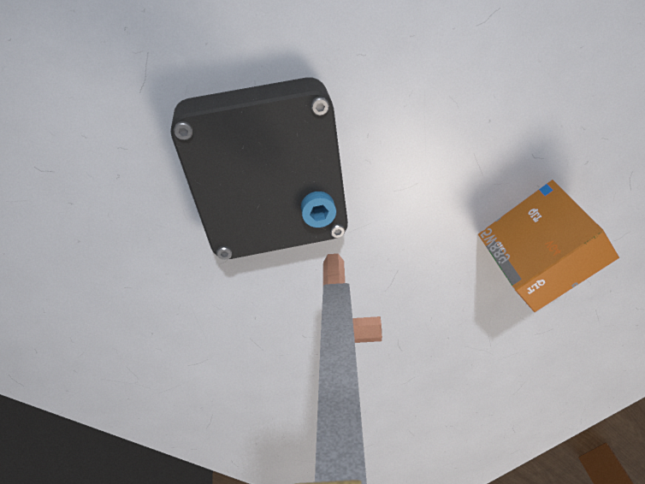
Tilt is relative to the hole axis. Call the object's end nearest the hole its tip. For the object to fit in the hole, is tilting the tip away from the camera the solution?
No
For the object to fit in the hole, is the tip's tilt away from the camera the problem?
Yes
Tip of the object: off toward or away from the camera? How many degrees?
Away, 6°
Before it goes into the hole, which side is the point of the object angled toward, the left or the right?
It's angled toward the right.
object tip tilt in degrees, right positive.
7
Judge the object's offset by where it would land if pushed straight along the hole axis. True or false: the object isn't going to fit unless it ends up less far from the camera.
False
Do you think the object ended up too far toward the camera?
Yes
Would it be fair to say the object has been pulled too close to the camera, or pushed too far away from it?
pulled
